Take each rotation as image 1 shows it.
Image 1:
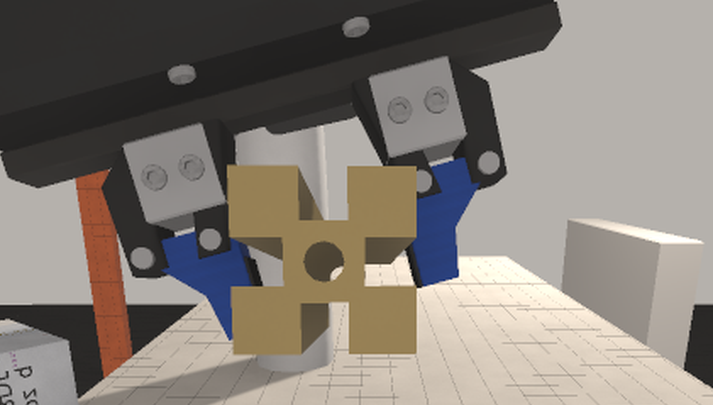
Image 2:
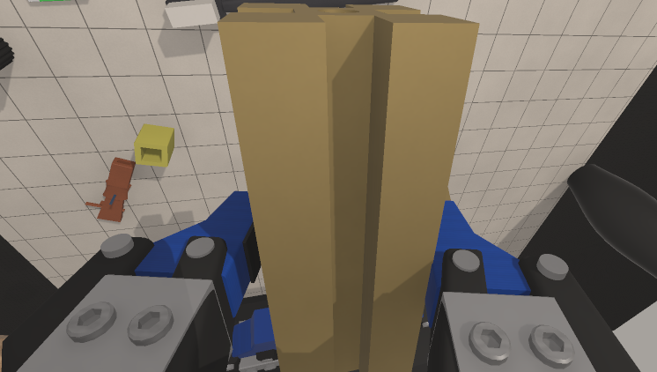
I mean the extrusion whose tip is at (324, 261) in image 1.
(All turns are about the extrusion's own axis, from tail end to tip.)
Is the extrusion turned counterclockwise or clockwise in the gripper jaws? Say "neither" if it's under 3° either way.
clockwise
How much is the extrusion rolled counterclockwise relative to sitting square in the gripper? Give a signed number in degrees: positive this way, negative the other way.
-15
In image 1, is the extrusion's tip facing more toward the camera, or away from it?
toward
